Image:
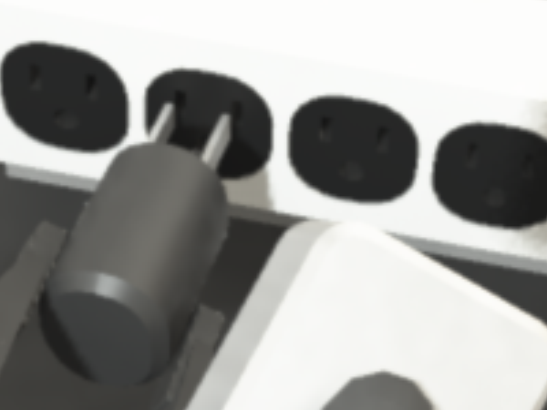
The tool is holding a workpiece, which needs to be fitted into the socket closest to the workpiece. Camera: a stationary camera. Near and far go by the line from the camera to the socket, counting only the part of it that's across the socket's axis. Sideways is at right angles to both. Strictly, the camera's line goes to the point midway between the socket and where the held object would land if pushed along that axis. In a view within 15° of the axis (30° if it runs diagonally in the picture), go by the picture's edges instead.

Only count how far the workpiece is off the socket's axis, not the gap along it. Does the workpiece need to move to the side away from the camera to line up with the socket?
No
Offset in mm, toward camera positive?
-1.7 mm
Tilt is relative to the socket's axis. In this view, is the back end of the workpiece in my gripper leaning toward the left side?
Yes
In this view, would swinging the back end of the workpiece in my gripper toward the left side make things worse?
Yes
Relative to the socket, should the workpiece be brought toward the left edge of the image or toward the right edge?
It should be brought toward the right edge.
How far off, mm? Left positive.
0.9 mm
